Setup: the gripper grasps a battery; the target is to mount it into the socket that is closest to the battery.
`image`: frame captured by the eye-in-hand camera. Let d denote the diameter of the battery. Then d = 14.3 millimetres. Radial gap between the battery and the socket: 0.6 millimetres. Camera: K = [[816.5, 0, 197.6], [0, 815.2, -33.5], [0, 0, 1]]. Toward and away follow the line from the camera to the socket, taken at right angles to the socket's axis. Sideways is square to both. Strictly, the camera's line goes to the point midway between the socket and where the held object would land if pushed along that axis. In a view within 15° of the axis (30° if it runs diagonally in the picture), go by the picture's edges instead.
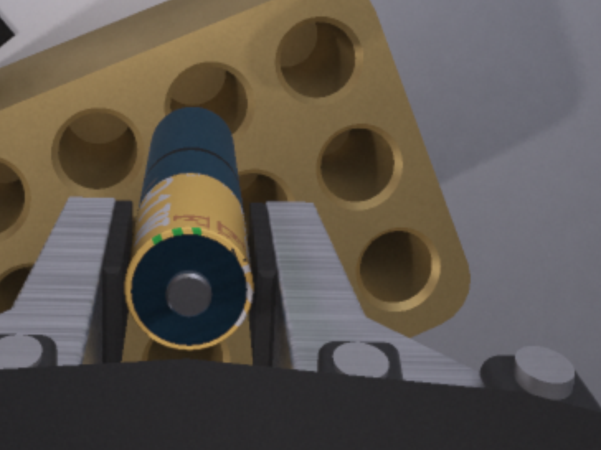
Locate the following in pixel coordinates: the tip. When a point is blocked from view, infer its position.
(192, 147)
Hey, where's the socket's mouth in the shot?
(209, 106)
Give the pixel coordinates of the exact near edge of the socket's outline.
(195, 71)
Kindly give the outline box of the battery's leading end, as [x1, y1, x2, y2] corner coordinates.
[150, 106, 233, 187]
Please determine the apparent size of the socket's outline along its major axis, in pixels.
79 px
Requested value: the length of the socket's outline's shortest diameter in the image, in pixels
76 px
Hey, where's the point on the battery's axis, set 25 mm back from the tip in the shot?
(191, 203)
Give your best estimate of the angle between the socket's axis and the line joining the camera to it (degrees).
16 degrees
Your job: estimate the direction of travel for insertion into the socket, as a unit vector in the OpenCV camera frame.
[-0.11, -0.08, 0.99]
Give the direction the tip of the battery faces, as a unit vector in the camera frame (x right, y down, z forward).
[0.00, -0.10, 1.00]
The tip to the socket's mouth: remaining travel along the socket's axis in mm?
20.2 mm
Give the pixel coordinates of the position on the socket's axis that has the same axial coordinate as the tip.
(224, 136)
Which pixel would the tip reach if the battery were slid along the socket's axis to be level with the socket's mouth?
(181, 115)
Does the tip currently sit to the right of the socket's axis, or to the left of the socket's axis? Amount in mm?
Left, 5.8 mm
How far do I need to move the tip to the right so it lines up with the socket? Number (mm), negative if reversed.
5.8
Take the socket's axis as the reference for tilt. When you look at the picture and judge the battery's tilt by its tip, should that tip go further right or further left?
The tip should go further left.
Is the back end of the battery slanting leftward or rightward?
It slants leftward.
